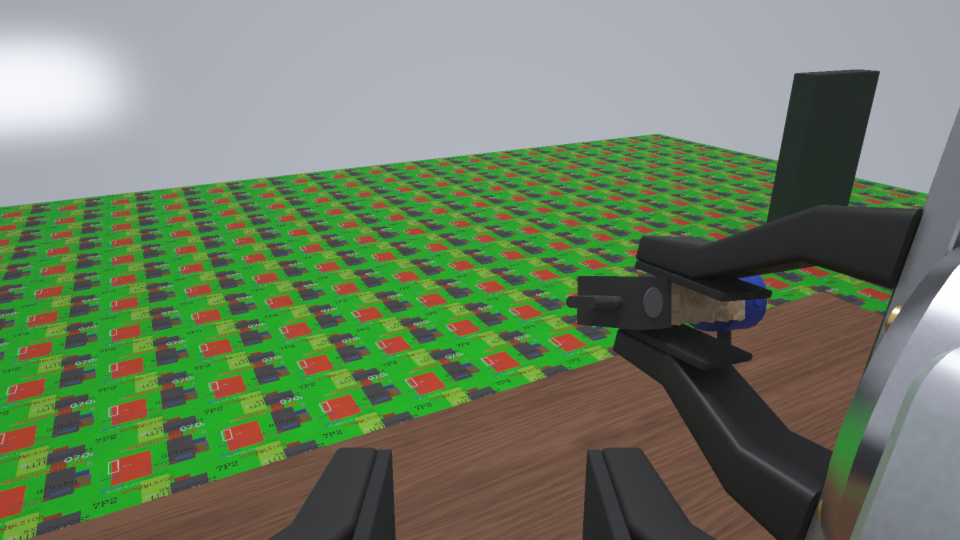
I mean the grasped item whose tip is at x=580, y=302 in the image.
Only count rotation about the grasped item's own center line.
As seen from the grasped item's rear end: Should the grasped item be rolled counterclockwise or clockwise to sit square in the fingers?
Counterclockwise
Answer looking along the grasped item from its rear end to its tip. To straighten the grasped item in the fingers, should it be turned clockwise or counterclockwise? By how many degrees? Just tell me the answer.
Counterclockwise, 18°
